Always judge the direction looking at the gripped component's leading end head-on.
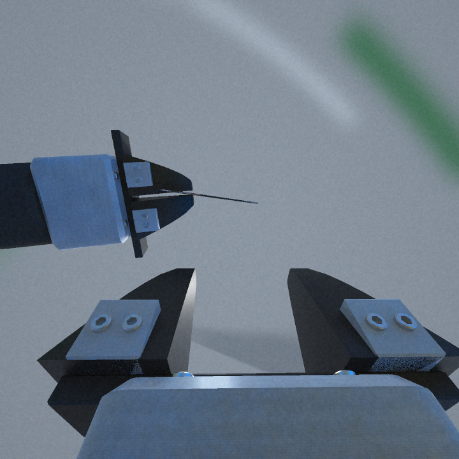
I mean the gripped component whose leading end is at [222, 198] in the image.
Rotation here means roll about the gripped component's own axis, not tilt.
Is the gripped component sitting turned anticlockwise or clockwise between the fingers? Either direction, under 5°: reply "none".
clockwise
